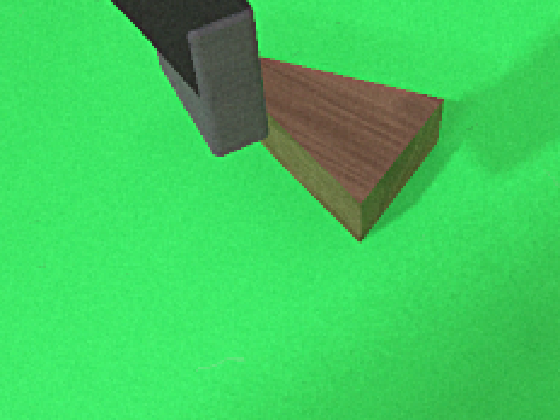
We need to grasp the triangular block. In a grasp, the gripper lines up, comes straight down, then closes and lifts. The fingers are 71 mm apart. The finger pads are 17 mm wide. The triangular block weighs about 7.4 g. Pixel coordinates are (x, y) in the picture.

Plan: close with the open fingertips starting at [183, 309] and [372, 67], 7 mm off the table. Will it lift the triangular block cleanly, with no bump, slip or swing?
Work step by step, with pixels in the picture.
Way in: clear.
The fingers overlap it by 8 mm from their tips.
Width at the pads: 26 mm
Once gripped, the pads press on it about 15° from head-on.
Weight: about 7.4 g
Center of mass: [330, 133], 2 mm horizontally from the middle of where it's gripped
The pads can hold that.
Answer: Yes.
